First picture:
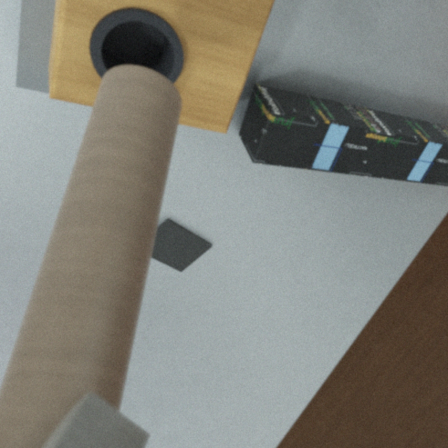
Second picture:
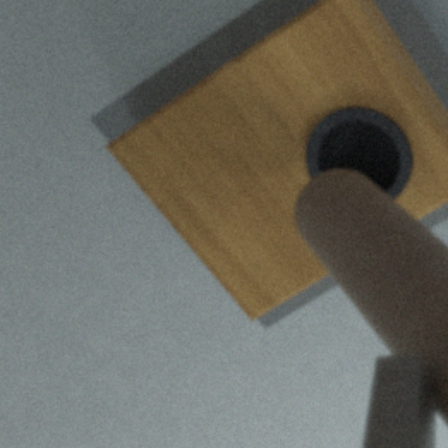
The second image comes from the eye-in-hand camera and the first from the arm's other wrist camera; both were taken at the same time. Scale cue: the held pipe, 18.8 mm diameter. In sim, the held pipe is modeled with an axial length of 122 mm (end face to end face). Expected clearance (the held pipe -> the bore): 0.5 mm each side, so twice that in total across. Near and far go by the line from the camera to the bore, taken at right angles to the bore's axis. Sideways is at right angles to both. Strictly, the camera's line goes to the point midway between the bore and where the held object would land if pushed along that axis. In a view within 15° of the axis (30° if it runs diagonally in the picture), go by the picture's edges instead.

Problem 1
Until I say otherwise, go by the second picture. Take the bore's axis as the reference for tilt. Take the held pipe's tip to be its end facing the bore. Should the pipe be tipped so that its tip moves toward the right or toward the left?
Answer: Its tip should move toward the right.
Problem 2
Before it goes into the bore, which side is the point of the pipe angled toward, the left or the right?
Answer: It's angled toward the left.
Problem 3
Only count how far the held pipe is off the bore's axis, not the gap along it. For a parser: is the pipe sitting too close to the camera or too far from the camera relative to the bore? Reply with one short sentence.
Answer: It is too far from the camera.
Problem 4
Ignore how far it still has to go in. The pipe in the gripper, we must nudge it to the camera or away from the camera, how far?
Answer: To the camera, 2.8 mm.
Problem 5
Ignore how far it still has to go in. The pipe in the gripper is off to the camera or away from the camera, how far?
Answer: Away from the camera, 2.8 mm.
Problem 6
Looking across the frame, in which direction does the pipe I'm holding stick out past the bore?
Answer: To the right.
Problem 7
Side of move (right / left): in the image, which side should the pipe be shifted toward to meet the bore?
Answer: Left
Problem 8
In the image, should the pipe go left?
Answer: Yes
